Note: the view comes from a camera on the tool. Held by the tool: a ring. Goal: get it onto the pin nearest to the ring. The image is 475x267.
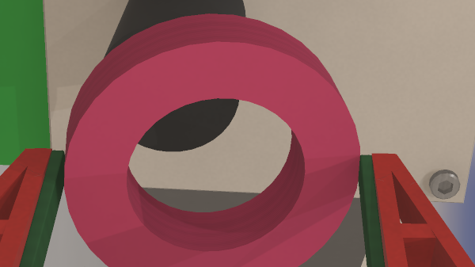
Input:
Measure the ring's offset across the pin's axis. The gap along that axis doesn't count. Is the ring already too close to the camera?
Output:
No
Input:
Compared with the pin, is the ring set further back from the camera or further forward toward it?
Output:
Further back
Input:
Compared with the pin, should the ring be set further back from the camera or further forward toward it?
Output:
Further forward
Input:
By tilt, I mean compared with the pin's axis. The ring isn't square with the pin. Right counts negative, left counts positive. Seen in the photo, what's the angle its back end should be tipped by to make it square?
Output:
10°
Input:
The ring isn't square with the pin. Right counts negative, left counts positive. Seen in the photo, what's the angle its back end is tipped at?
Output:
-10°
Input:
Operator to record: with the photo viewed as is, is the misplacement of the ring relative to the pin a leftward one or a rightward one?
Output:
Rightward
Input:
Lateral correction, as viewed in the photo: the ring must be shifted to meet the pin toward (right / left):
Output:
Left
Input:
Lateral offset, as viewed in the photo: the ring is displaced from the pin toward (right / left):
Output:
Right
